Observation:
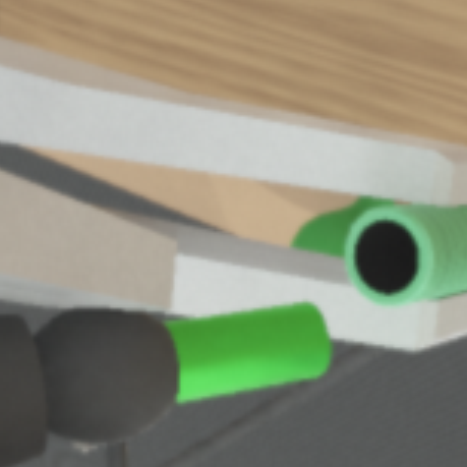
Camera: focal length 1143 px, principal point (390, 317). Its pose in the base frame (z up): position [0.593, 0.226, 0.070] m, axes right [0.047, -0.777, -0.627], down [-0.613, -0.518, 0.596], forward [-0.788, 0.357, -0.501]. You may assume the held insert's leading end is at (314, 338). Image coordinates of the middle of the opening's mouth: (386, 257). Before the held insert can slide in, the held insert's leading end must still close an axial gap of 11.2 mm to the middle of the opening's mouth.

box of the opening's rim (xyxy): [353, 218, 420, 295]
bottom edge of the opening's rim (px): (394, 294)
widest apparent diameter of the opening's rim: 77 px
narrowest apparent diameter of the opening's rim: 66 px
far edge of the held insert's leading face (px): (298, 342)
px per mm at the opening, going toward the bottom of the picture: 9.7
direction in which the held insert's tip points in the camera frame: [0.86, -0.14, 0.48]
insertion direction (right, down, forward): [0.48, -0.13, 0.87]
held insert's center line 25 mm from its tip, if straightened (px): (140, 384)
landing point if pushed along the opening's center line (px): (371, 322)
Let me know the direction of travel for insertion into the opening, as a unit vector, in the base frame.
[-0.58, 0.00, -0.81]
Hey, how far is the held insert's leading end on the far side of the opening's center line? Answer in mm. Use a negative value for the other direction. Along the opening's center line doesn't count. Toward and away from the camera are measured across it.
3.4
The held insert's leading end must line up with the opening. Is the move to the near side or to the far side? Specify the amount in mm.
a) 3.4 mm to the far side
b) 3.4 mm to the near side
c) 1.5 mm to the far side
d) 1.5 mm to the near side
b
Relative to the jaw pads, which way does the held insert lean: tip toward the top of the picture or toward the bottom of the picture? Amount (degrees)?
up, 14.2°
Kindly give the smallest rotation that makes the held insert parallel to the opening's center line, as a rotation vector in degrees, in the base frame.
[21, 18, -15]
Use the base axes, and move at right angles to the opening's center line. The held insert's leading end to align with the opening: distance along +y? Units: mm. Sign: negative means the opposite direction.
1.7
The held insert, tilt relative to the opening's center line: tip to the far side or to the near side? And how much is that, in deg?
near side, 31.1°
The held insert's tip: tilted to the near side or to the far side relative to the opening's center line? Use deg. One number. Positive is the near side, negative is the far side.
31.1
